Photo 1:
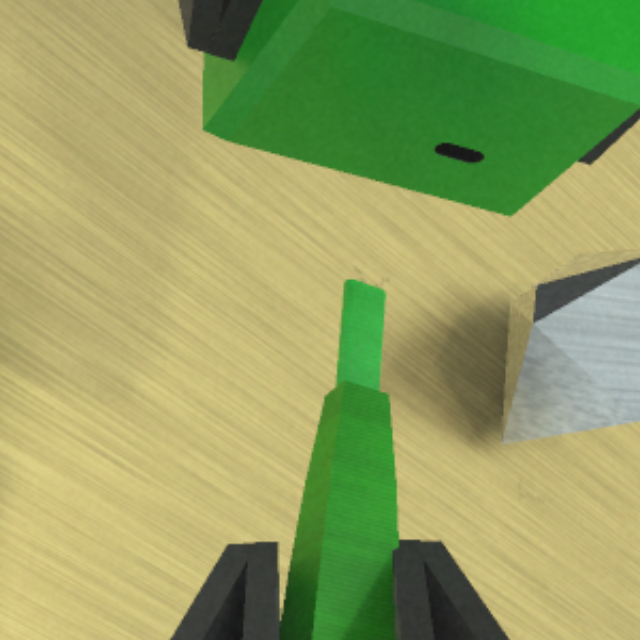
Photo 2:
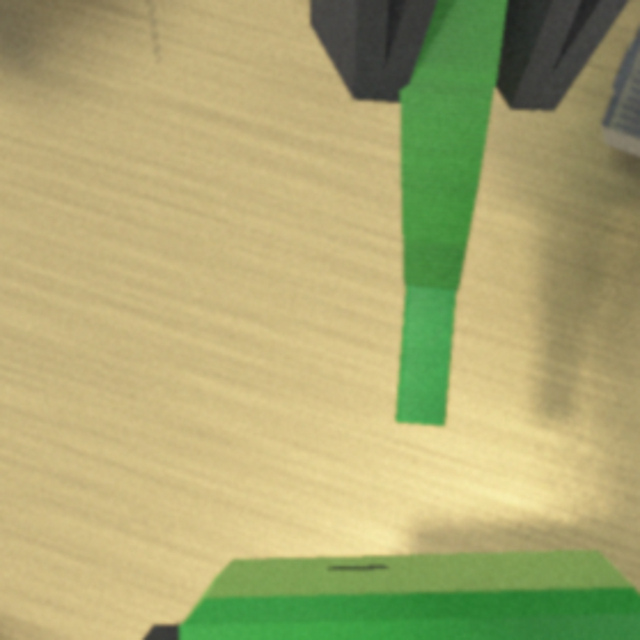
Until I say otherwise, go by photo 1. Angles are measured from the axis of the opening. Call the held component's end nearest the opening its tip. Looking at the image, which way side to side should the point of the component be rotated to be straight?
Left
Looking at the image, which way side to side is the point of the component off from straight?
Right
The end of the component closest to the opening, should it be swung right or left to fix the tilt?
It should be swung left.
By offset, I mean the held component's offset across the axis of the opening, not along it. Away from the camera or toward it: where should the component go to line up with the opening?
Toward it
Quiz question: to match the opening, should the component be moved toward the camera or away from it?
Toward it
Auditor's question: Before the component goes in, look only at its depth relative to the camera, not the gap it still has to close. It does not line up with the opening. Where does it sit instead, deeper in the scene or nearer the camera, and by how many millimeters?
Deeper in the scene, 4.5 mm
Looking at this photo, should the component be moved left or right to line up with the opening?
It should be moved right.
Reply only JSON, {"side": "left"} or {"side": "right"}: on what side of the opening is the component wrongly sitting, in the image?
{"side": "left"}
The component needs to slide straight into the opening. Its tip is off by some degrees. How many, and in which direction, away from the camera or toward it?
3 degrees, away from the camera.
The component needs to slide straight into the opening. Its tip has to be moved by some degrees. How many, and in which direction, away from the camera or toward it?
3 degrees, toward the camera.
